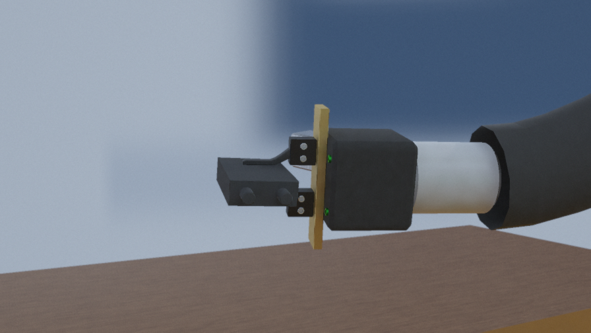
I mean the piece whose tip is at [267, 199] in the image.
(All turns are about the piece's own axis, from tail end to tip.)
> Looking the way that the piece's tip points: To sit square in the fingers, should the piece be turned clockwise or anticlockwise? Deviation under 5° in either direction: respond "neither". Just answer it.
neither
